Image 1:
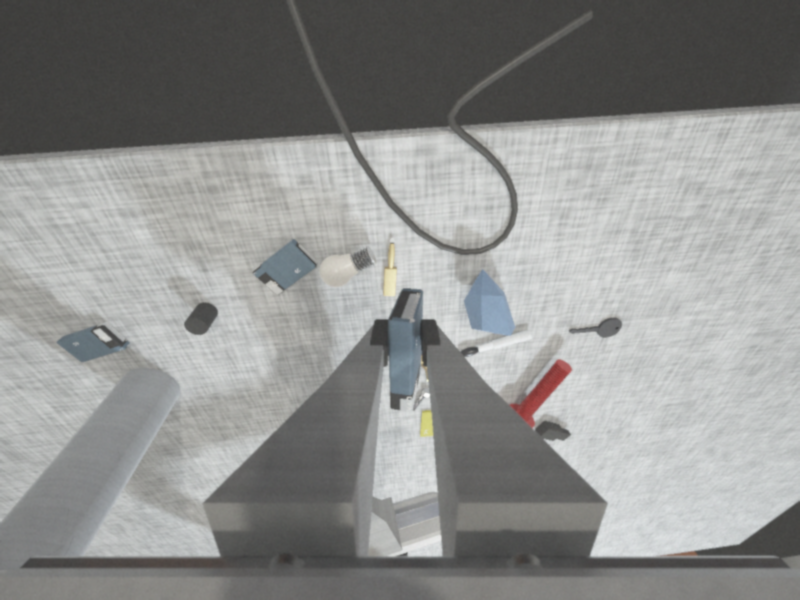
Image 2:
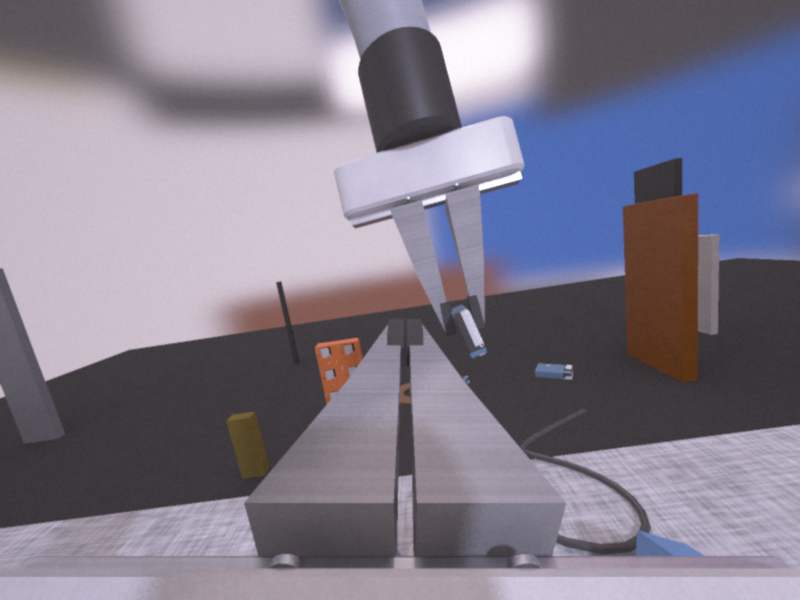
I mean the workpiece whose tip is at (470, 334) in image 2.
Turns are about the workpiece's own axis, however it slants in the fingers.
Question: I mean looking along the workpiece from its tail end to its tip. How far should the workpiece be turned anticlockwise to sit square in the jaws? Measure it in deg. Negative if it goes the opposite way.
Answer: 10
